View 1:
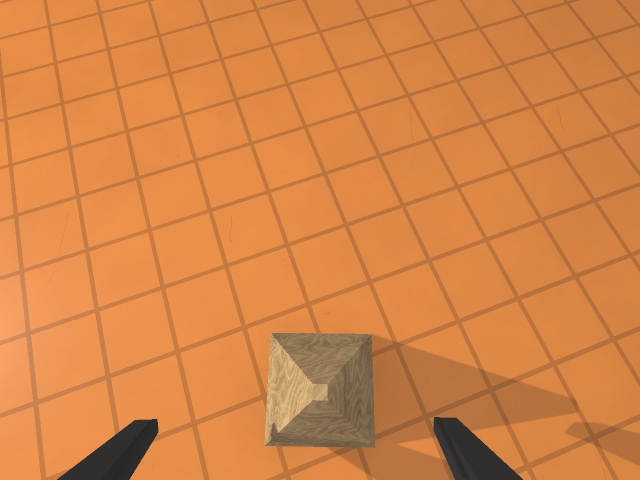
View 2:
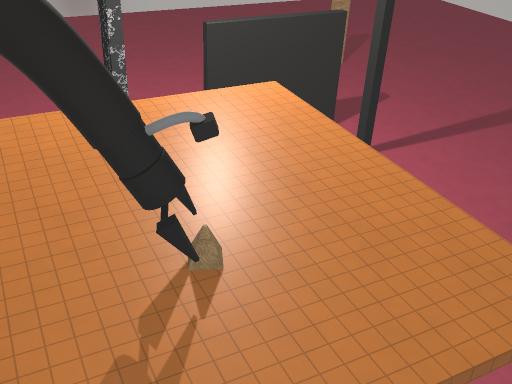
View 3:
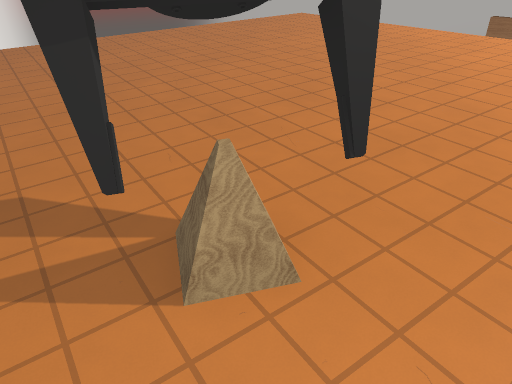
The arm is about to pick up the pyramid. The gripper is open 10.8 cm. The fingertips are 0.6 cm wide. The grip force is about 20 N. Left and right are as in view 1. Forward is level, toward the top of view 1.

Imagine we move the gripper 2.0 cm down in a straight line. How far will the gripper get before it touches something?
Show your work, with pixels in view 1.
Path of the gripper's tip: (295, 424) to (298, 418)
Height above the table: 3.7 cm to 1.6 cm
Nothing is in the way.
Answer: All the way
